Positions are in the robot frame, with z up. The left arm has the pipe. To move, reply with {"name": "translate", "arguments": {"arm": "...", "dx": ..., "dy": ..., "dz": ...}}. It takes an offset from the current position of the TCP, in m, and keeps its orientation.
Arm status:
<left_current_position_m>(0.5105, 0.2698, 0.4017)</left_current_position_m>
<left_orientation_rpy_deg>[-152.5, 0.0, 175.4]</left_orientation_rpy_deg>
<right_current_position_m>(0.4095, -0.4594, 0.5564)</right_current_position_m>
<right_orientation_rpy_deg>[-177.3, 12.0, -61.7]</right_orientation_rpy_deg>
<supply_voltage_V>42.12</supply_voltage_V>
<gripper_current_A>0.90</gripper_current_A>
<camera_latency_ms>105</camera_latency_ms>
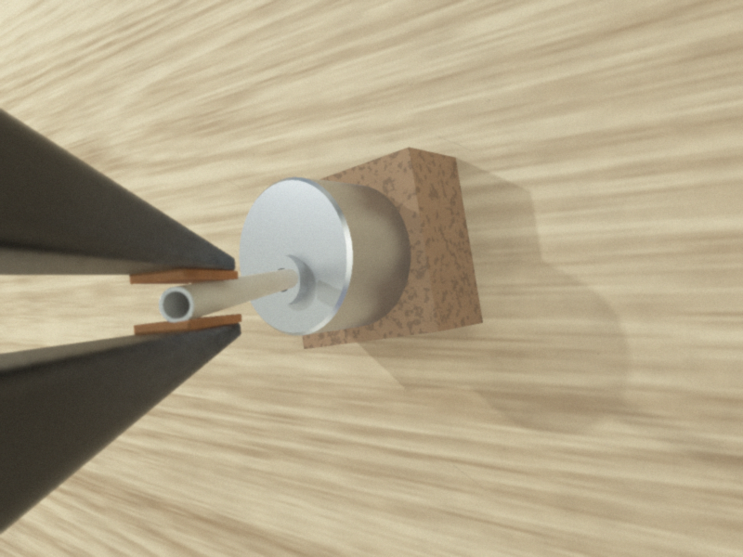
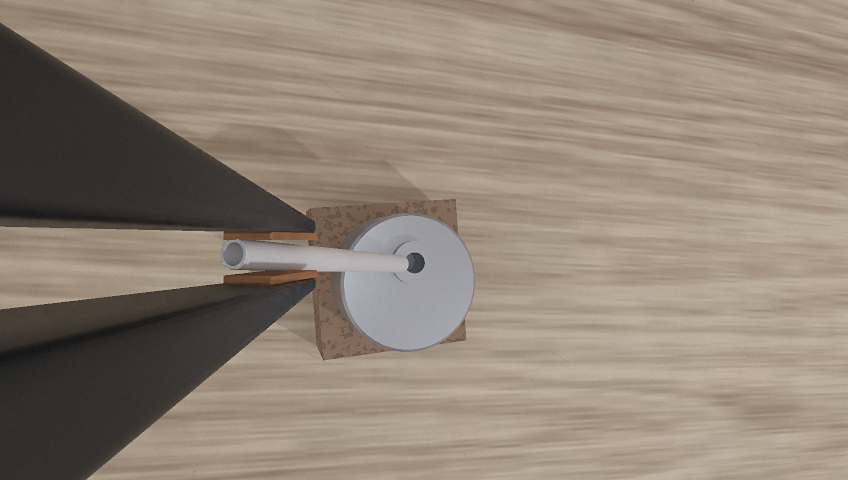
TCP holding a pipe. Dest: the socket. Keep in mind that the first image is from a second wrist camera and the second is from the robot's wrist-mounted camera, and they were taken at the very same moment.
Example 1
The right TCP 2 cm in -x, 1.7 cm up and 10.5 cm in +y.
{"name": "translate", "arguments": {"arm": "right", "dx": -0.0200, "dy": 0.1050, "dz": 0.0170}}
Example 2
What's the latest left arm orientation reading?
[-152.5, 0.0, 175.4]
